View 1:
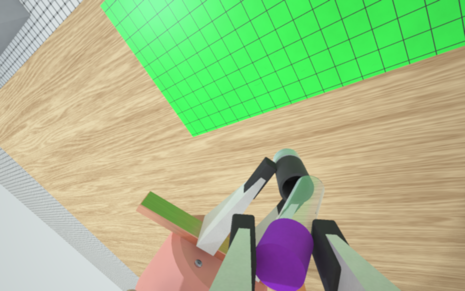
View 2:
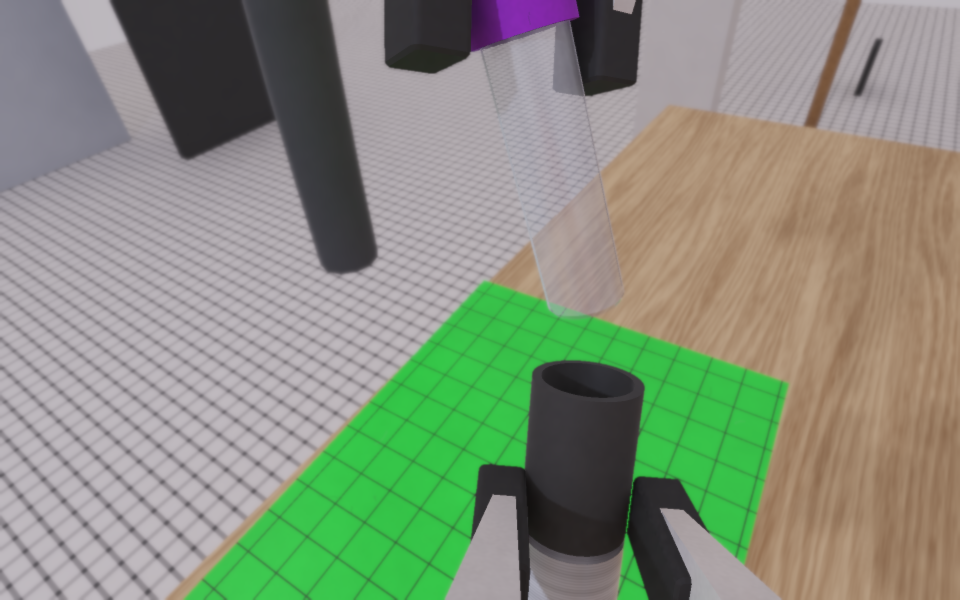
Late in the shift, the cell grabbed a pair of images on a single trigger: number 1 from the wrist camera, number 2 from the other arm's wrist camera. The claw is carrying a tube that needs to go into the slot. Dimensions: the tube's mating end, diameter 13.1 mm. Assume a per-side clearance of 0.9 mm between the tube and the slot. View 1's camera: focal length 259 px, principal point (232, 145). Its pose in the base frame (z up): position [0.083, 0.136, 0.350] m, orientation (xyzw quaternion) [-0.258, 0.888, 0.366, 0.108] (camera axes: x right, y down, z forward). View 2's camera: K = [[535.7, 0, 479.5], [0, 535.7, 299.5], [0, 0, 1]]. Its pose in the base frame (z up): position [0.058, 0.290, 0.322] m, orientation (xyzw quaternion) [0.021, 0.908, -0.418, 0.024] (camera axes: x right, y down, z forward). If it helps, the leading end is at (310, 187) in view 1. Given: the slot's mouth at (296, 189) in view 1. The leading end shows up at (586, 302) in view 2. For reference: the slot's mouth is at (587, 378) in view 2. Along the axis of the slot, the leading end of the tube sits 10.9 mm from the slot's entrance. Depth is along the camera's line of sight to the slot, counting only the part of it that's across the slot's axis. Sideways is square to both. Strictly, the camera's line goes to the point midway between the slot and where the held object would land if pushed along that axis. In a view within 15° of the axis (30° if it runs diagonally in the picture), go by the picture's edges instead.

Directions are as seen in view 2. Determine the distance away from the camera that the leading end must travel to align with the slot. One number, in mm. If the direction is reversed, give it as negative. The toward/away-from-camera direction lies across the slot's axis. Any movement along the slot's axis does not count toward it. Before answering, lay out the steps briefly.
View 2: leading end at (586, 302), slot at (587, 378)
View 1: leading end at (310, 187), slot at (296, 189)
Let g be the gap along the axis, d the offset away from view 2's camera, and s the offset to the right in view 2
s ≈ -1.4 mm
In view 2 it looks 12.9 mm out along the axis: 0.94 g + 0.35 d = 12.9
In view 1 it looks 6.3 mm across the axis (right is positive): 0.9 d + 0.43 s = 6.3
Solving: g = 10.9 mm, d = 7.7 mm
=> -7.7
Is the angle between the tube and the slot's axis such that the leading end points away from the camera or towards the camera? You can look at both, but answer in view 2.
away
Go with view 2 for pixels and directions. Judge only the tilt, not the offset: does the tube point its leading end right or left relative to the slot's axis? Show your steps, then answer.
Leading end at (586, 302)
30 mm back along its center line: (545, 126)
If it were straight, that would be at (605, 119)
The difference has a component of 56.3 px left
At about 6.54 px/mm, that's 56.3 / 6.54 = 8.6 mm
Its tail end leans asin(8.6 / 30) = 17° that way, so its leading end points right
=> right
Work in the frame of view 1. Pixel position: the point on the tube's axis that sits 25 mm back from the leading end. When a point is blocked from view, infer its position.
(299, 213)
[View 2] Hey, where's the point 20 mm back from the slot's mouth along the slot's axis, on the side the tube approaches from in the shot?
(600, 256)
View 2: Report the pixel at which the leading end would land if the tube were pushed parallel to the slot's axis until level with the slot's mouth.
(580, 362)
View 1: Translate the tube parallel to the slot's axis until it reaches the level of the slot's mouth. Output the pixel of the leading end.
(305, 177)
